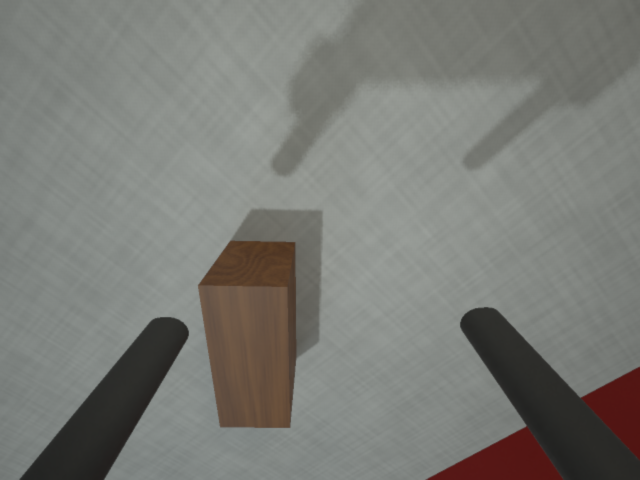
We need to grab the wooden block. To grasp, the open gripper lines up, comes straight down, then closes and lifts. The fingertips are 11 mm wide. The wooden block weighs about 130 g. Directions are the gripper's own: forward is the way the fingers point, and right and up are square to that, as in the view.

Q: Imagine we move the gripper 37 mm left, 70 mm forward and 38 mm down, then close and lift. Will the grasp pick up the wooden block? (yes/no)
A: yes

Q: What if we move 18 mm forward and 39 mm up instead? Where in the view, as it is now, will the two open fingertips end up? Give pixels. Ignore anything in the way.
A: (189, 197) and (450, 189)

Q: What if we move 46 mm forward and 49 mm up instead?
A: (212, 156) and (425, 149)

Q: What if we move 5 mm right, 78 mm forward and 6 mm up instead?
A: (253, 226) and (406, 221)

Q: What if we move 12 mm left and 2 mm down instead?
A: (156, 333) and (420, 325)

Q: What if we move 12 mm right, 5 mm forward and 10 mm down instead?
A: (237, 338) and (482, 330)

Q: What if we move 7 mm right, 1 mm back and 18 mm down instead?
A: (221, 372) and (472, 364)
